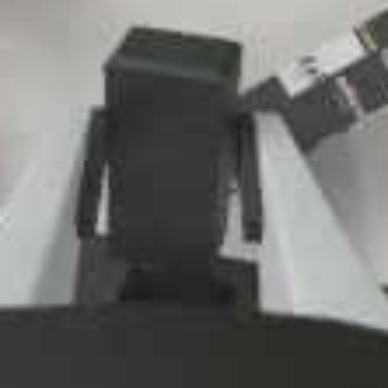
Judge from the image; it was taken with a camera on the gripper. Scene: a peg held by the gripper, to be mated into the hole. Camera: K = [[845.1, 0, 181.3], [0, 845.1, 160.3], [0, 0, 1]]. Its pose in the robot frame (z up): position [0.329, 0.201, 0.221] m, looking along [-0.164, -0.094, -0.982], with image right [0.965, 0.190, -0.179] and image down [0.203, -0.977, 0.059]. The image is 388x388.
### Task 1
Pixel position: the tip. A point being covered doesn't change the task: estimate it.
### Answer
[168, 249]
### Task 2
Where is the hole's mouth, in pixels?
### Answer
[176, 299]
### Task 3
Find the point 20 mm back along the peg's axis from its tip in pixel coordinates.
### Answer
[172, 143]
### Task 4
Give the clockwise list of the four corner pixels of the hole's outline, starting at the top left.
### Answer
[134, 264], [238, 283], [223, 339], [112, 316]
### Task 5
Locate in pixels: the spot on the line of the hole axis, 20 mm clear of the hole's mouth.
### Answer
[181, 197]
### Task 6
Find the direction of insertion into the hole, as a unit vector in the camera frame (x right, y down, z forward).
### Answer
[-0.04, 0.82, 0.57]
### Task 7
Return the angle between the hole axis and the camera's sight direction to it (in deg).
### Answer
46°
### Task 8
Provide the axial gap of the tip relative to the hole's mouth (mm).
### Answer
7 mm
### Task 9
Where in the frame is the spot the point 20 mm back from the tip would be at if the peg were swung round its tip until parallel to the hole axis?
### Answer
[172, 142]
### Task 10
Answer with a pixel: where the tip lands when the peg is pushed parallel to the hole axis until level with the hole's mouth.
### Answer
[167, 281]
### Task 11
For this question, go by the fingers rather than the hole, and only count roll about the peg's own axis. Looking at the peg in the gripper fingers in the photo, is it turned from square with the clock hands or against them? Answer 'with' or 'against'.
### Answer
with
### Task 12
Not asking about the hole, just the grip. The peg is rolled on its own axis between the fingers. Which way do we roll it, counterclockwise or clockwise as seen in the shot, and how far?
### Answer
Counterclockwise, 14°
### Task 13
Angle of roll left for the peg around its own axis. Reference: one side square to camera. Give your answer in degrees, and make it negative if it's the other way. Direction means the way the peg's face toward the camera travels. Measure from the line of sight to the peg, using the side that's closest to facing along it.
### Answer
14
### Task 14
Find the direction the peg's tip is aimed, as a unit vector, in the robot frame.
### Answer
[0.04, -0.86, -0.51]
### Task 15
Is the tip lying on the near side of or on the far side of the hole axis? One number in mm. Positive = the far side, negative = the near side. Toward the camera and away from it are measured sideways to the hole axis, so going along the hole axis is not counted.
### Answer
4
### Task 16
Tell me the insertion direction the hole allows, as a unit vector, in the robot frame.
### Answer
[0.04, -0.86, -0.50]
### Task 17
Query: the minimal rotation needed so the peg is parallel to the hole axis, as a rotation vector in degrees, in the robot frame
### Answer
[-1, 0, 0]
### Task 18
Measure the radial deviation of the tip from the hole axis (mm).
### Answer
4 mm
